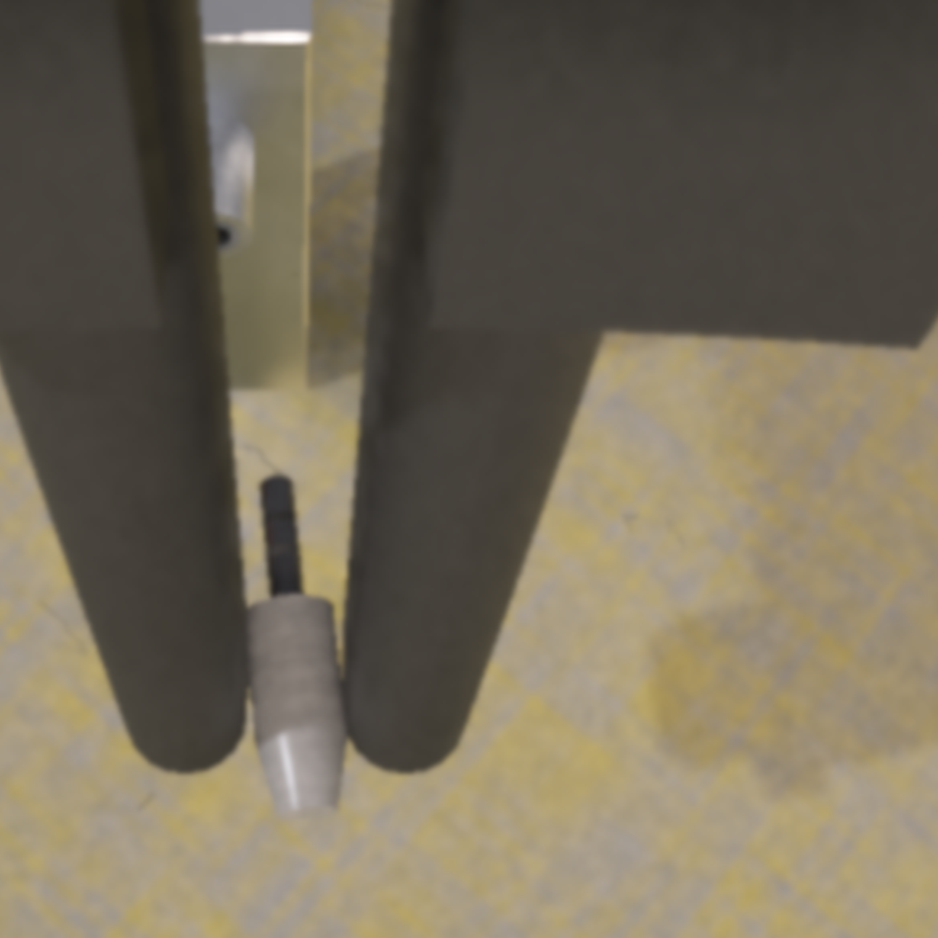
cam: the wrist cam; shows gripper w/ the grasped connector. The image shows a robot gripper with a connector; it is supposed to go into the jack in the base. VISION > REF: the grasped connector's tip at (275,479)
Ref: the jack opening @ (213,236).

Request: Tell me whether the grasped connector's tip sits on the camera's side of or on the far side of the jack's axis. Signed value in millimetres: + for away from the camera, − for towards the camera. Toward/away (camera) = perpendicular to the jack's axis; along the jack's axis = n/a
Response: -8
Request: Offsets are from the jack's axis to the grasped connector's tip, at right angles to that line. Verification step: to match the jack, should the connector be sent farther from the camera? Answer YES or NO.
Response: YES
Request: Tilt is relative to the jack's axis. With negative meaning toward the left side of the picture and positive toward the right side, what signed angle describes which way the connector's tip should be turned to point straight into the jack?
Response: +6°
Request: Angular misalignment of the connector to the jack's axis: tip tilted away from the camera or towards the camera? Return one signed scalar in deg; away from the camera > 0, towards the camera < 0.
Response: -4
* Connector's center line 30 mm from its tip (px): (303,769)
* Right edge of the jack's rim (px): (231,236)
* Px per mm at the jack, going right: 8.5
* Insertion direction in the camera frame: [0.00, -0.95, 0.31]
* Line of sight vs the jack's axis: 53°
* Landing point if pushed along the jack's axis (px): (277,194)
